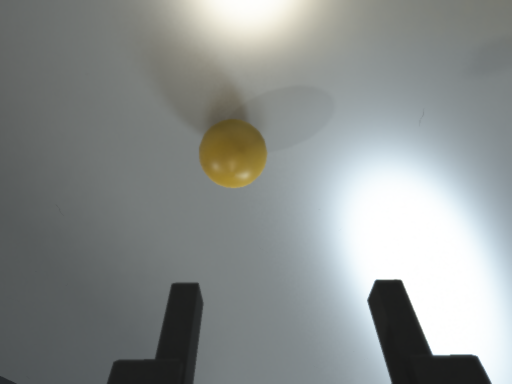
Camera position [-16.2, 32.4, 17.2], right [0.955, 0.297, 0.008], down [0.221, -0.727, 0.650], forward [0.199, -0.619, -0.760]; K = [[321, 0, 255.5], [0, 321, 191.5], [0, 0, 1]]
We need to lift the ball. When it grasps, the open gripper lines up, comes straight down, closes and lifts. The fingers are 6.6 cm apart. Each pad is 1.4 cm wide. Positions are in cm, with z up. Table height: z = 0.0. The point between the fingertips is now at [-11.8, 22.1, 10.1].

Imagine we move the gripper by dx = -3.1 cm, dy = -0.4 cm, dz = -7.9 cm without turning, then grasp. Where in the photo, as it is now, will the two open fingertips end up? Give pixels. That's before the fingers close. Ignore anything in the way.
[163, 162] and [279, 160]

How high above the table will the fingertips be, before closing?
2.2 cm

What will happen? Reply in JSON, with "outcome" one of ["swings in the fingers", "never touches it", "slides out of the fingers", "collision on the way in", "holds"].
{"outcome": "holds"}

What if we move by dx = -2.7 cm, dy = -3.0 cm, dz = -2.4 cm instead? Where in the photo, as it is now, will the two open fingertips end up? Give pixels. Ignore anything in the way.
[142, 271] and [276, 269]

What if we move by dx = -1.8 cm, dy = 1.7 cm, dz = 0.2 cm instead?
[158, 261] and [350, 258]
